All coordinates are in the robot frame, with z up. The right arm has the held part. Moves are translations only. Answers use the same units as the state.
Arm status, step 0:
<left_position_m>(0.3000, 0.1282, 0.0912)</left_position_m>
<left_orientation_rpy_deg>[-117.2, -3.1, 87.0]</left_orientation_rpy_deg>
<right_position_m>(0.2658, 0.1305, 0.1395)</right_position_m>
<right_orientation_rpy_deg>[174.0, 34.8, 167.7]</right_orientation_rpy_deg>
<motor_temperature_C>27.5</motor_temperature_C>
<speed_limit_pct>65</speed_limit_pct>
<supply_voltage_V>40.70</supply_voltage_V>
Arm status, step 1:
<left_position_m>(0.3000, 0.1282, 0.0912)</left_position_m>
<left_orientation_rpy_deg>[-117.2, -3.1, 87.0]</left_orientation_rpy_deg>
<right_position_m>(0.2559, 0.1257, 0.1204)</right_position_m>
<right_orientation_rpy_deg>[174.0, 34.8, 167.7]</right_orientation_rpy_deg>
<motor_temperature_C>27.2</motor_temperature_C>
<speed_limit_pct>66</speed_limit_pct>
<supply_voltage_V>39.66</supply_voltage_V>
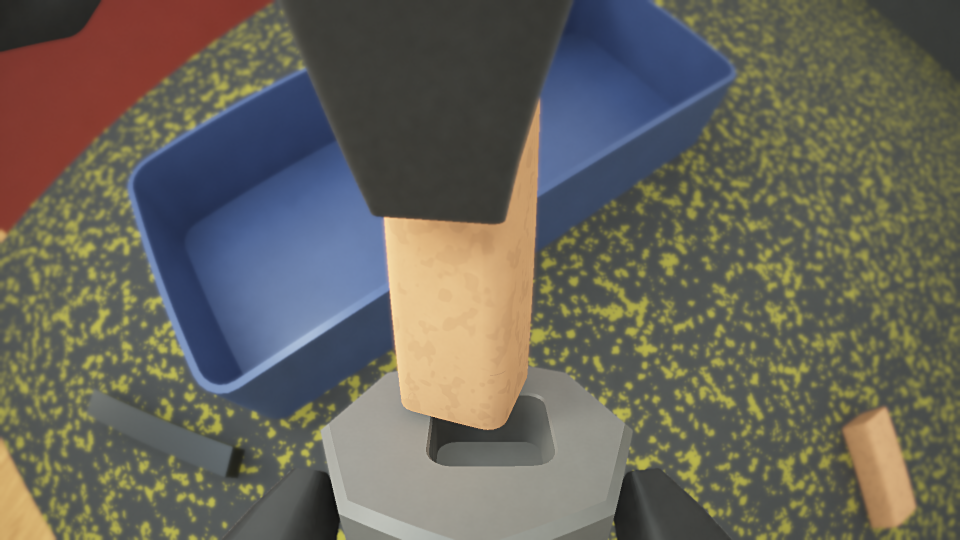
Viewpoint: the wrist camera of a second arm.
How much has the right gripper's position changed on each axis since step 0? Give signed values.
(-0.0099, -0.0048, -0.0191)
